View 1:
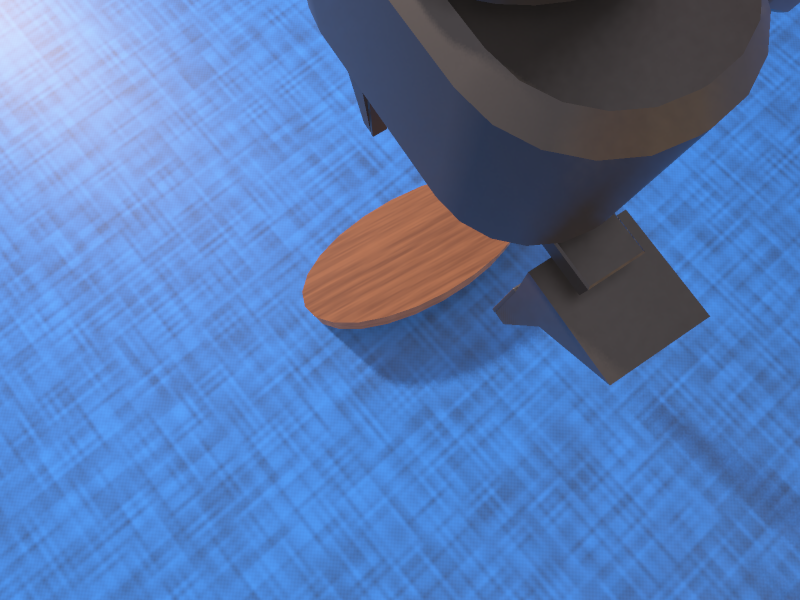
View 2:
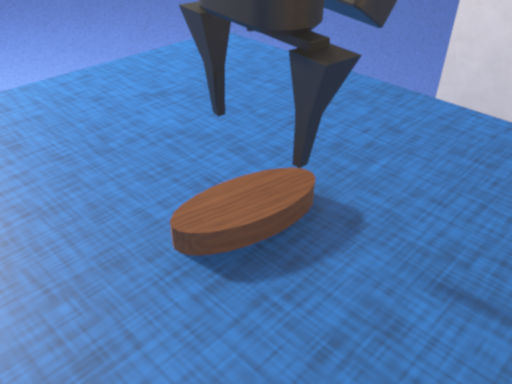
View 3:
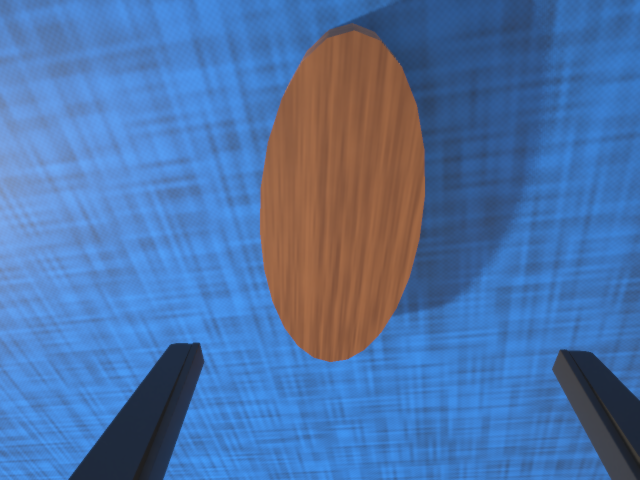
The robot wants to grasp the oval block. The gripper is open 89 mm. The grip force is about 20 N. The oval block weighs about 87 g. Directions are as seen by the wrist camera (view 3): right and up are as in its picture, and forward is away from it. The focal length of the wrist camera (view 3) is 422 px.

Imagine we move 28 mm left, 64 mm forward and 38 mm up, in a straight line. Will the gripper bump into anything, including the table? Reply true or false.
true

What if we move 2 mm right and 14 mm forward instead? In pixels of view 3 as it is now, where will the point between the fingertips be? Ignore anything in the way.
(376, 342)

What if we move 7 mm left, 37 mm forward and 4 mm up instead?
(342, 313)

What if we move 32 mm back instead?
(399, 404)

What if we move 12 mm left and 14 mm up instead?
(327, 300)

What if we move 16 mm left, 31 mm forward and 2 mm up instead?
(314, 321)

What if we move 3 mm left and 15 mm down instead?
(365, 415)

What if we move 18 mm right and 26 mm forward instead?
(420, 332)

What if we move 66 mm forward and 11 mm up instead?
(354, 284)
